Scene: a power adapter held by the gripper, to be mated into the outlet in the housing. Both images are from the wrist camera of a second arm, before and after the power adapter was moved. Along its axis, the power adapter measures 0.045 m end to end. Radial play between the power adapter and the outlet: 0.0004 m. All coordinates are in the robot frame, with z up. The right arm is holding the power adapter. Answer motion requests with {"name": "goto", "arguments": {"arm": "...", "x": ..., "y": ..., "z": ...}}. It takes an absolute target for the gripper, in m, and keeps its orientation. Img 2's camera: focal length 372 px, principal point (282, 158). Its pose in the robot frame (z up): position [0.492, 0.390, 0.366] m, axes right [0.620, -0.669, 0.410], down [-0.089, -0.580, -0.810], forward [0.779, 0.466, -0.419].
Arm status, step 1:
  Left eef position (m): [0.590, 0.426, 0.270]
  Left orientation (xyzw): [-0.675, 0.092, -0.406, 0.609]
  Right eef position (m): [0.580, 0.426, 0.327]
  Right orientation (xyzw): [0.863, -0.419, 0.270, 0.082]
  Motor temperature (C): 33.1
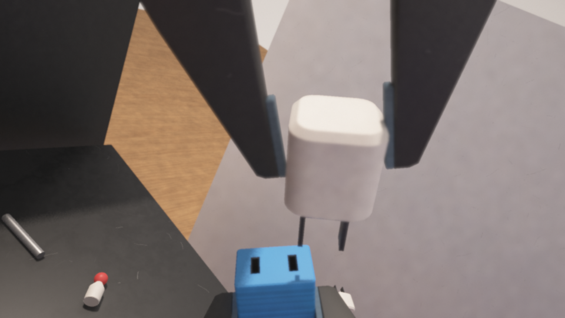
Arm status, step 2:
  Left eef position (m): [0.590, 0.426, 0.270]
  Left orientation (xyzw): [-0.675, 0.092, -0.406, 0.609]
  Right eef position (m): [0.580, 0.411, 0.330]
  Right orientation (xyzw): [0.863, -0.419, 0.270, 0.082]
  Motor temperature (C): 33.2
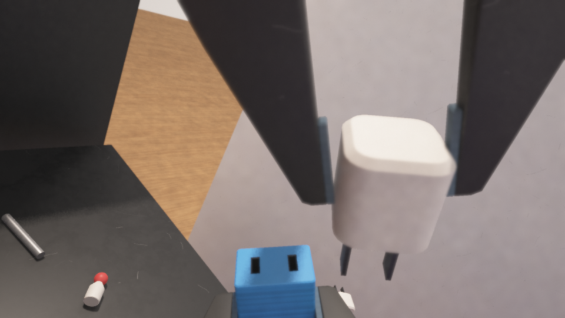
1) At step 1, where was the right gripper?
[0.580, 0.426, 0.327]
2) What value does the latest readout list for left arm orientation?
[-0.675, 0.092, -0.406, 0.609]
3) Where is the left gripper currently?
[0.590, 0.426, 0.270]
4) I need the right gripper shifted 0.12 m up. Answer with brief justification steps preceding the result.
Now at [0.580, 0.411, 0.330]
Move by [0.000, 0.000, 0.120]
x: 0.580 + 0.000 = 0.580
y: 0.411 + 0.000 = 0.411
z: 0.330 + 0.120 = 0.450
Answer: {"name": "goto", "arguments": {"arm": "right", "x": 0.580, "y": 0.411, "z": 0.450}}
